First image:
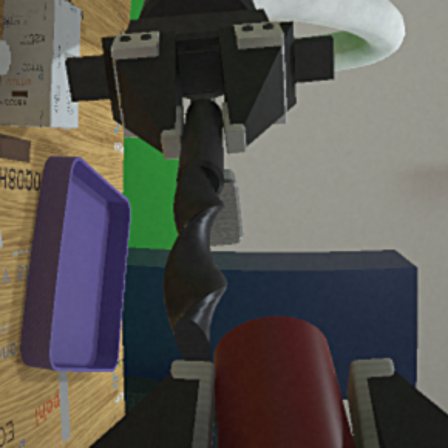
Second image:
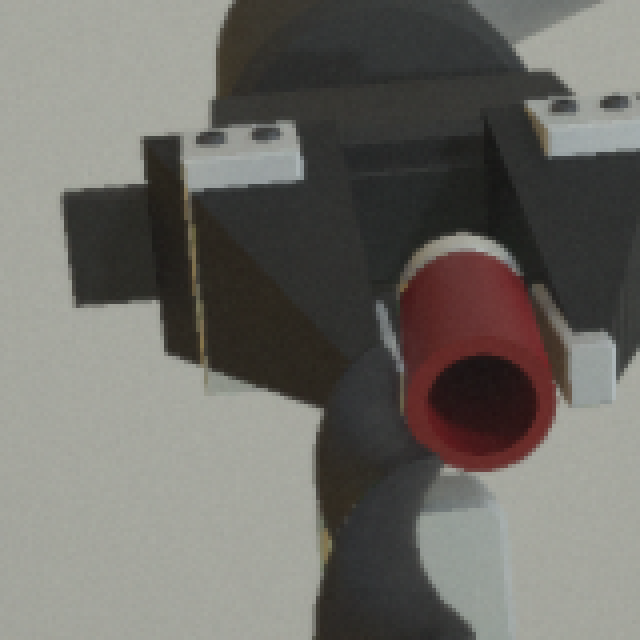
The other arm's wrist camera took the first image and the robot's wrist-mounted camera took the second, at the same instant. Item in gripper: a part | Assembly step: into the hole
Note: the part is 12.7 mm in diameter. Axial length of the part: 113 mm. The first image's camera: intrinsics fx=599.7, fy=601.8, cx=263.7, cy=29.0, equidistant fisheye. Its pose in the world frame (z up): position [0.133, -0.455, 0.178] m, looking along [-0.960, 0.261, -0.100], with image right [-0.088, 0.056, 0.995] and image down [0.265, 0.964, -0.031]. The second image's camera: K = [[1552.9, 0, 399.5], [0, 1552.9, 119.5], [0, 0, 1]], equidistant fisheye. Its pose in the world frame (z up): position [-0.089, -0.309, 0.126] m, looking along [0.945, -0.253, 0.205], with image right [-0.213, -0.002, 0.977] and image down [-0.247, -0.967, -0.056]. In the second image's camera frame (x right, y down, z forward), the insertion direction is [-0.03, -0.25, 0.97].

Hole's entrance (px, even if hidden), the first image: (271, 357)
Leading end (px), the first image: (192, 344)
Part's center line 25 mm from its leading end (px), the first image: (196, 263)
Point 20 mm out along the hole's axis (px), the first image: (259, 278)
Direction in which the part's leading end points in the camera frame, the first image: [0.07, 0.22, -0.97]
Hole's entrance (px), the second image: (482, 405)
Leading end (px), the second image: (372, 397)
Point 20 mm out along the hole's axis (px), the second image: (497, 487)
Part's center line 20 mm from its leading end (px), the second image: (379, 478)
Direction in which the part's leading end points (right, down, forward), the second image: [-0.05, -0.22, 0.98]
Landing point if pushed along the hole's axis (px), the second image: (371, 358)
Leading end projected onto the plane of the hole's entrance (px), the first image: (193, 389)
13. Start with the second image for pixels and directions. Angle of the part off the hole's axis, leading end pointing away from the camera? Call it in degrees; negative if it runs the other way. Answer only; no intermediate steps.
2
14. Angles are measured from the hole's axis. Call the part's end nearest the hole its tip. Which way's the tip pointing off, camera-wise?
Away from the camera.
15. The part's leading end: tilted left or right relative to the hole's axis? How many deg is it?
Left, 1°
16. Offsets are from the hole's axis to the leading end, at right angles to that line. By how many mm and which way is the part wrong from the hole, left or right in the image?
12.0 mm left
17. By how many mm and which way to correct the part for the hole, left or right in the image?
12.0 mm right
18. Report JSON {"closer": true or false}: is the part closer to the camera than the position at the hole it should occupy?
{"closer": true}
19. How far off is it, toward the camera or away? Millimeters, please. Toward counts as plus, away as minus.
+7.5 mm
